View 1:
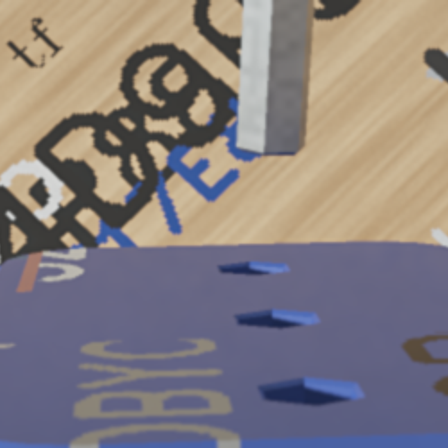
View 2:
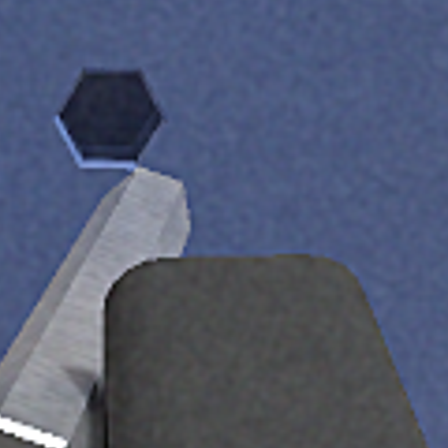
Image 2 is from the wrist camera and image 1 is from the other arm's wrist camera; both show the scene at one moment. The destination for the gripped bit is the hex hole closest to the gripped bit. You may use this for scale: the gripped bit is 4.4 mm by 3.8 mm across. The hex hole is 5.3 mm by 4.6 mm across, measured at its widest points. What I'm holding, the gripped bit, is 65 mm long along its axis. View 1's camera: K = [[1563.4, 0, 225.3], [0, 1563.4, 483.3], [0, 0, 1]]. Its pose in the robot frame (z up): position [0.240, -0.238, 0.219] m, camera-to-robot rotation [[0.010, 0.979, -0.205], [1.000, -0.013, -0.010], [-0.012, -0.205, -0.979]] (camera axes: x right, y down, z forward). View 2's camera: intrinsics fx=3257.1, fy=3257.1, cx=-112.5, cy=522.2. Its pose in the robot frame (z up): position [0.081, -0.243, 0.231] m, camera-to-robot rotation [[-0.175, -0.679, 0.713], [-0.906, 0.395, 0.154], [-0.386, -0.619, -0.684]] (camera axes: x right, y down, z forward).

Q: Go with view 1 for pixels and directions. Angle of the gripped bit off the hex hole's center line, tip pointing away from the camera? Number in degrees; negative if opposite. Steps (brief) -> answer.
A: If it were straight, the gripped bit would be seen about 84° from end-on
It's seen about 78° from end-on
Its tail end leans 84 - 78 = 6° toward the camera, so its tip points away from the camera
Final answer: 6
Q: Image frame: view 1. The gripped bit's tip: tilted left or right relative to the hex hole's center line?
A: Left
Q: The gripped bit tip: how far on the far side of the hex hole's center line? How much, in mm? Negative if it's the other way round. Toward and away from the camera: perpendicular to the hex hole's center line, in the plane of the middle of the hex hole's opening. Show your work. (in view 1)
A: Tip at [271, 150], hex hole at [276, 318]
Gap along the axis ≈ 9.9 mm
Pushed straight in, it lands at [272, 308]
Its miss has a component of 10.3 px away from the camera
Scale that way ≈ 3.2 px/mm
Offset = 10.3 / 3.2 = 3.2 mm
Final answer: 3.2
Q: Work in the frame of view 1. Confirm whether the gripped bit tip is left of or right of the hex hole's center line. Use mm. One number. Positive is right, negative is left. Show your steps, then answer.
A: Tip at [271, 150], hex hole at [276, 318]
Gap along the axis ≈ 9.9 mm
Pushed straight in, it lands at [272, 308]
Its miss has a component of 4.6 px left
Scale that way ≈ 16.03 px/mm
Offset = 4.6 / 16.03 = 0.3 mm
Final answer: -0.3
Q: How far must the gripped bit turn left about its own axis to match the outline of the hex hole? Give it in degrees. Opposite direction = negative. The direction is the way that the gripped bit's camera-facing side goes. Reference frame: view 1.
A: -17
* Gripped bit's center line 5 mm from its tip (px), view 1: [275, 67]
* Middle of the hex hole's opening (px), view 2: [110, 118]
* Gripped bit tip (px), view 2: [147, 211]
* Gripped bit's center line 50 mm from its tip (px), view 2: [56, 396]
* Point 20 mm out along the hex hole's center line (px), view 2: [123, 193]
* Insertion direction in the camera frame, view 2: [0.04, -0.29, 0.96]
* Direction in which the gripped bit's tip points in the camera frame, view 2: [0.14, -0.22, 0.97]
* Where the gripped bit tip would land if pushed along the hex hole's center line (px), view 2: [140, 173]
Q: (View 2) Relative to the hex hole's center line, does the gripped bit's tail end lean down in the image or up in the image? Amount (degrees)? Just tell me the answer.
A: Up, 4 deg
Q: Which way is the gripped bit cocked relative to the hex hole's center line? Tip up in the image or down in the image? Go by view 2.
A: Down
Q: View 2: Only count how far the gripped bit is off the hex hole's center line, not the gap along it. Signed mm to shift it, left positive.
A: 1.5 mm
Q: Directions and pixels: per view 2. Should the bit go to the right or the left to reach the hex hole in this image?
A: The left
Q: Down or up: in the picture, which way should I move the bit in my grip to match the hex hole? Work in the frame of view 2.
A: up
